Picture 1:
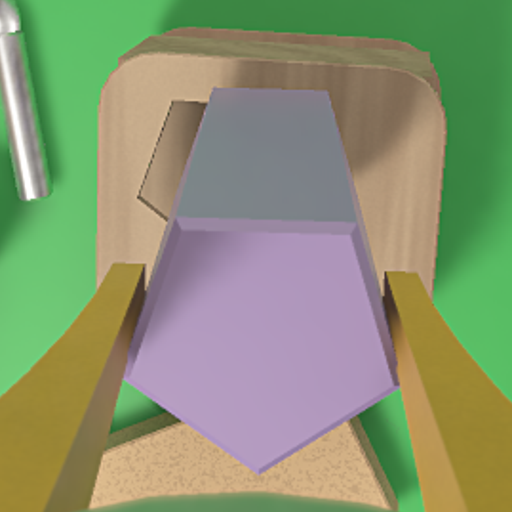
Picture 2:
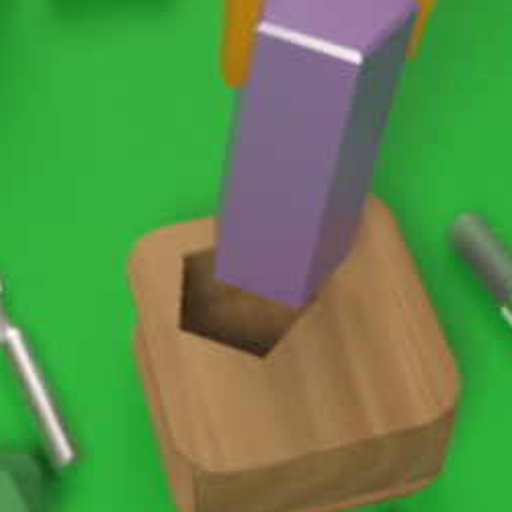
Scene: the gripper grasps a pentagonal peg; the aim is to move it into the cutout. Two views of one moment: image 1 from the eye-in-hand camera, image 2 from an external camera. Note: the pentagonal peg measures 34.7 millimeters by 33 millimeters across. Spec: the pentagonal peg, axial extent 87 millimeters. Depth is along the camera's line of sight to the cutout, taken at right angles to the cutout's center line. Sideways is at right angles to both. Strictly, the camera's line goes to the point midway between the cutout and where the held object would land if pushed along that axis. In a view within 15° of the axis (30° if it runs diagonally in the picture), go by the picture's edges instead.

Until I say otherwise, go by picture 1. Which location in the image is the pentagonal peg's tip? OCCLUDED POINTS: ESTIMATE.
x=268, y=164
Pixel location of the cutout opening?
x=224, y=177
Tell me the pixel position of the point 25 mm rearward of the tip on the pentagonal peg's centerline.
x=267, y=199
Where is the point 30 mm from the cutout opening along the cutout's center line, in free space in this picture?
x=199, y=220
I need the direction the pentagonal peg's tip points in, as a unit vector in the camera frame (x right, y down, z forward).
[0.02, -0.24, 0.97]
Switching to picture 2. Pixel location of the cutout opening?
x=242, y=293
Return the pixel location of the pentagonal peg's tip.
x=274, y=249
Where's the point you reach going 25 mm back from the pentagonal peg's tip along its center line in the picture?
x=288, y=185
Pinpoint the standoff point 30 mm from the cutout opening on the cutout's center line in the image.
x=245, y=222
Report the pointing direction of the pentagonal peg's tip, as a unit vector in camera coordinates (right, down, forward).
[-0.09, 0.68, 0.73]
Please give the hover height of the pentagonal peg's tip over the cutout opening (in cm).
0.78
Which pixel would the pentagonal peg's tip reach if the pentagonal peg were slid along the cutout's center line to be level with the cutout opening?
x=273, y=267
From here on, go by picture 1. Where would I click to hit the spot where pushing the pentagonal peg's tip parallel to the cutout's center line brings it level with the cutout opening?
x=272, y=154
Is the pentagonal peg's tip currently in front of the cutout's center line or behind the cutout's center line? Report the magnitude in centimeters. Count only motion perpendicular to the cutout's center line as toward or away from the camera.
0.86 cm in front
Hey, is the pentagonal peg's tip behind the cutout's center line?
no
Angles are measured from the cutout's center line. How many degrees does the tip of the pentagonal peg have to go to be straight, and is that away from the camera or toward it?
3°, toward the camera
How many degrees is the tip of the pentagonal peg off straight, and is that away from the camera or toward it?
3°, away from the camera
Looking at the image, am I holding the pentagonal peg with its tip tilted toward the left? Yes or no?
Yes
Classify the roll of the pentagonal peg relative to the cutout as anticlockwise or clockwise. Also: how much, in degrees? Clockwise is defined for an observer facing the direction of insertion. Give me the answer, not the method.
1° anticlockwise
